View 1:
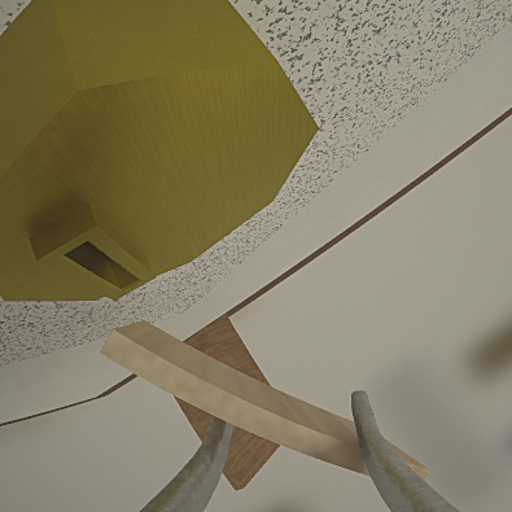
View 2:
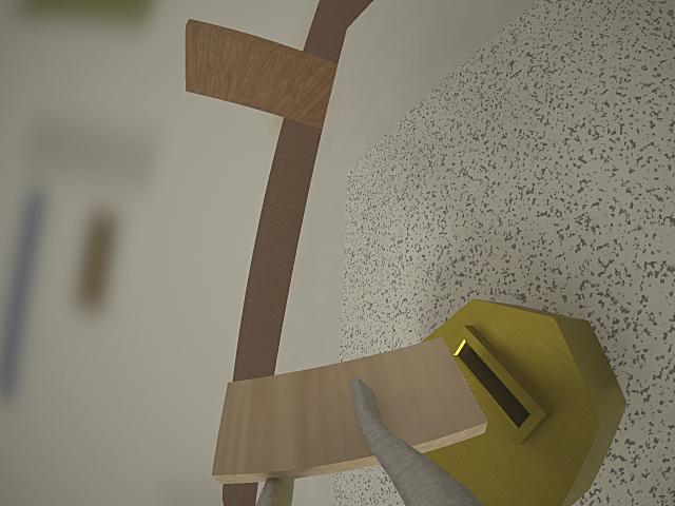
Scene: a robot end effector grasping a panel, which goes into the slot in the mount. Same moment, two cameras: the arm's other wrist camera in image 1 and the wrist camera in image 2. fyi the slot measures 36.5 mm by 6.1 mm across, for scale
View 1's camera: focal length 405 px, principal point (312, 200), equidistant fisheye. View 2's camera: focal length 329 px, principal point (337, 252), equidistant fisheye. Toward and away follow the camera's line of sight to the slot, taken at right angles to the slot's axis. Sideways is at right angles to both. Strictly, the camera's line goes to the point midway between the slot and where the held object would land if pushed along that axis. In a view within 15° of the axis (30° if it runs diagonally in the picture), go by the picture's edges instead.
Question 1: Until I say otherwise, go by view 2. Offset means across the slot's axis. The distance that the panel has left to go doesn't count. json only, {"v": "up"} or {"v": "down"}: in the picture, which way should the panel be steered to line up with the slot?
{"v": "down"}
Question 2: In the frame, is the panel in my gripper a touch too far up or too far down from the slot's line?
up
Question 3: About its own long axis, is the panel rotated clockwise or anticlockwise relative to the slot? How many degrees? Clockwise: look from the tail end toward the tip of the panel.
1 degree anticlockwise
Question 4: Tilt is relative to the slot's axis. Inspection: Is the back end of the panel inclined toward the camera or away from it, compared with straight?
The back end is inclined 32° away from the camera.
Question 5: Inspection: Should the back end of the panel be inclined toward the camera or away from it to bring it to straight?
The back end should be inclined 32° toward the camera.
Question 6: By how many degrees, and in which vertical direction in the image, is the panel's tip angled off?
12° up
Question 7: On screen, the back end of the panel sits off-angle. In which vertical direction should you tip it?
Up
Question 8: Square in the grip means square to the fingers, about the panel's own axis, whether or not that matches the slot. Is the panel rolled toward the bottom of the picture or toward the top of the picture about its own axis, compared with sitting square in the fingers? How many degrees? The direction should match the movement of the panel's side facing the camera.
23 degrees down
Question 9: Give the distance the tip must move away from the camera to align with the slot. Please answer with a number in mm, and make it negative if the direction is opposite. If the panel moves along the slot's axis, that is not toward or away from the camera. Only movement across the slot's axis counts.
1.8
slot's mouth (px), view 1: (107, 271)
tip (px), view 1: (125, 333)
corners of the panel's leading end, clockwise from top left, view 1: (112, 328), (143, 319), (135, 336), (99, 352)
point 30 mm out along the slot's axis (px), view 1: (164, 384)
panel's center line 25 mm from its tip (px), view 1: (221, 385)
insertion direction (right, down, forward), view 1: [-0.54, -0.79, 0.28]
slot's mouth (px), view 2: (489, 382)
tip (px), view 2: (462, 380)
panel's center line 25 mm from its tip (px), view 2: (380, 403)
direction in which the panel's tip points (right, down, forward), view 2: [0.97, -0.22, 0.01]
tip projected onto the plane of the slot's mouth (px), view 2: (493, 377)
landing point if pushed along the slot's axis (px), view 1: (99, 275)
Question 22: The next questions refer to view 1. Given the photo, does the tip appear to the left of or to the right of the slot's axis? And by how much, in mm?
2.3 mm left
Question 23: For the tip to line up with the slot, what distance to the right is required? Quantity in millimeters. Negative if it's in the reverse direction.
2.3
